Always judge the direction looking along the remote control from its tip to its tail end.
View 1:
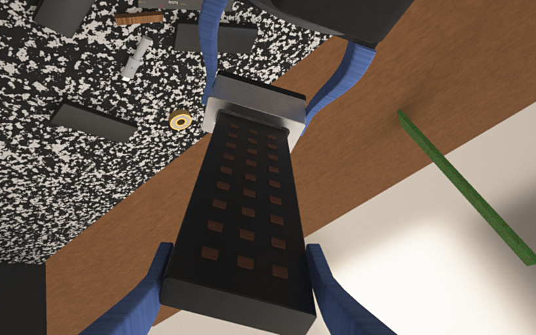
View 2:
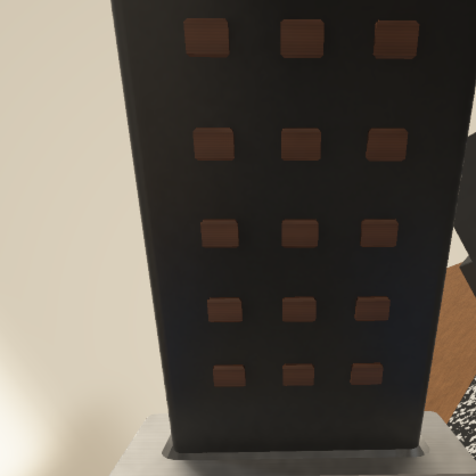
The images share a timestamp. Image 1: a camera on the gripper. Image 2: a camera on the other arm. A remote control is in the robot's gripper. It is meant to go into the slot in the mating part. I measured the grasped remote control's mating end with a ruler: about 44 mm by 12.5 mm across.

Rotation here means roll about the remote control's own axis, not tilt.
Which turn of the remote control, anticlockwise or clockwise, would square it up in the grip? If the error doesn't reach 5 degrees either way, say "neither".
Clockwise
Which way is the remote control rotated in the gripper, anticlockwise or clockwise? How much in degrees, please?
Anticlockwise, 16 degrees
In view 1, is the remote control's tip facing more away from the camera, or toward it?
Away
